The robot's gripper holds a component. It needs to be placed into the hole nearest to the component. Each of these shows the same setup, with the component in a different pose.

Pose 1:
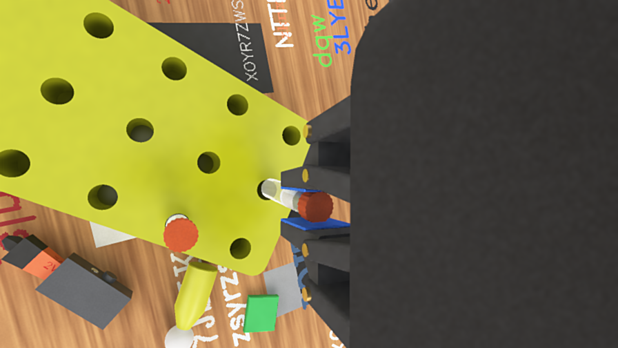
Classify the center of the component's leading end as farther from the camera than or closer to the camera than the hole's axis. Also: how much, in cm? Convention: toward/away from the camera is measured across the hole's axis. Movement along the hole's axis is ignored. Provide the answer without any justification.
0.05 cm farther
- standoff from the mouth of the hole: 0.27 cm

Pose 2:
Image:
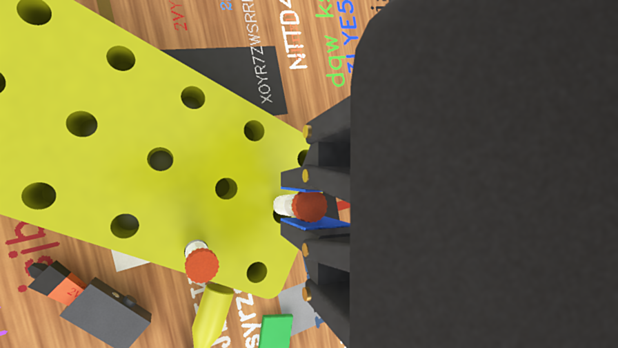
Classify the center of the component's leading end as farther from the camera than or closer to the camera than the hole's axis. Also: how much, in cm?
0.22 cm closer
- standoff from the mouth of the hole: 0.09 cm

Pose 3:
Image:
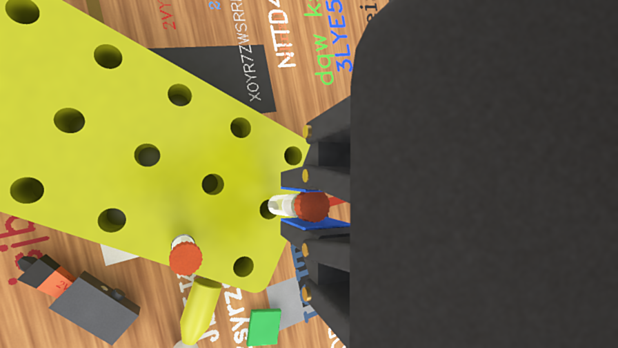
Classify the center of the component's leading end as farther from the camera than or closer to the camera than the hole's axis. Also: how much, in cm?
0.12 cm farther
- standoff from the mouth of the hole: 0.69 cm

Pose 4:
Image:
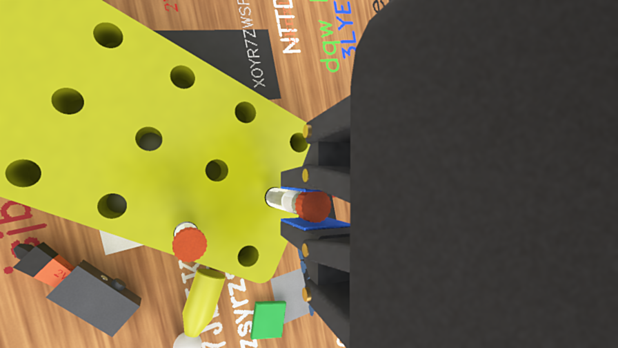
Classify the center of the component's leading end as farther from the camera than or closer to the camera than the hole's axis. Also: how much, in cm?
0.00 cm
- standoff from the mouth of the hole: 0.02 cm
